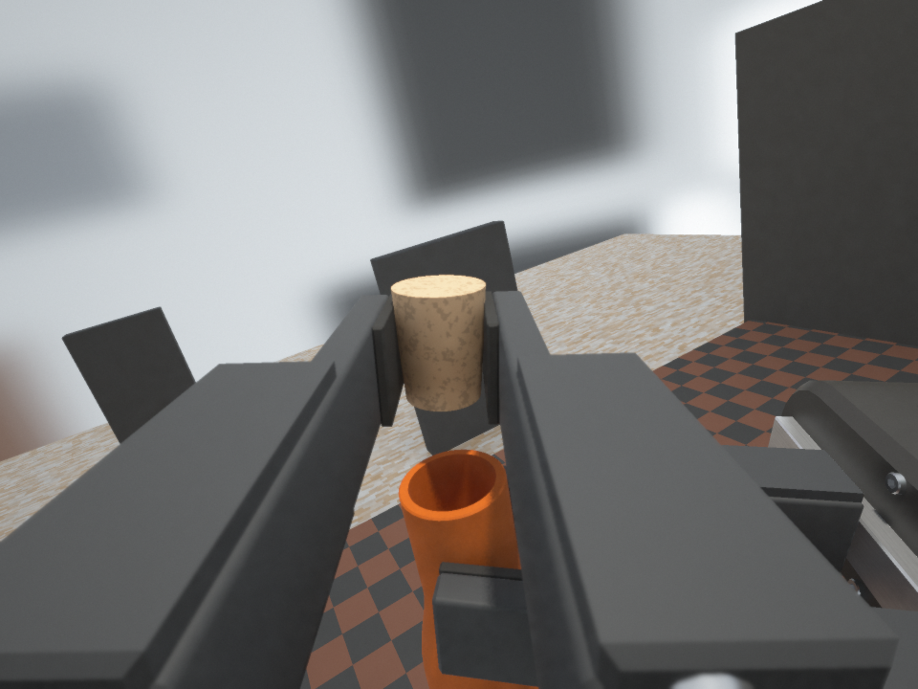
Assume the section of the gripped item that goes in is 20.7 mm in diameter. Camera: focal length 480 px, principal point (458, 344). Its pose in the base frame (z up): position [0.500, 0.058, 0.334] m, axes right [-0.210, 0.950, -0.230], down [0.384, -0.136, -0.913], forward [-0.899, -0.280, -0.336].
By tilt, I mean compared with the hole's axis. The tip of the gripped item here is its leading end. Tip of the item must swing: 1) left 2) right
2

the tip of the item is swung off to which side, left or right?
left

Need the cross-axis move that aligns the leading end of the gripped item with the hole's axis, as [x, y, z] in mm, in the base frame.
[15.0, 3.0, -0.3]

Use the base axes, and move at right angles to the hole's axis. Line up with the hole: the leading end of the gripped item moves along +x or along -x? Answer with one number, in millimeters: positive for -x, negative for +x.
-15.0

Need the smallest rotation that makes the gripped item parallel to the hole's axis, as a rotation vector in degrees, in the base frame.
[7, 2, 0]

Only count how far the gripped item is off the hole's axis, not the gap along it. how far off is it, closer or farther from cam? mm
farther, 15.1 mm

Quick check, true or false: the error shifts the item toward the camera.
False

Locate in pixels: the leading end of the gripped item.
(443, 393)

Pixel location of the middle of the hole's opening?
(451, 480)

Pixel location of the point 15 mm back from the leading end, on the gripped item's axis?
(440, 337)

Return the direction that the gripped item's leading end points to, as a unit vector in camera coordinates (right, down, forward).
[0.03, 0.94, 0.35]

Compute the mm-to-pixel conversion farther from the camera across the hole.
2.6

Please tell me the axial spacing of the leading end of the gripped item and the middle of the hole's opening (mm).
15.1

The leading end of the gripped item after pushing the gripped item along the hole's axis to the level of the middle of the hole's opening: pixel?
(453, 444)

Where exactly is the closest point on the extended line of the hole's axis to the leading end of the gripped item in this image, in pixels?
(440, 425)
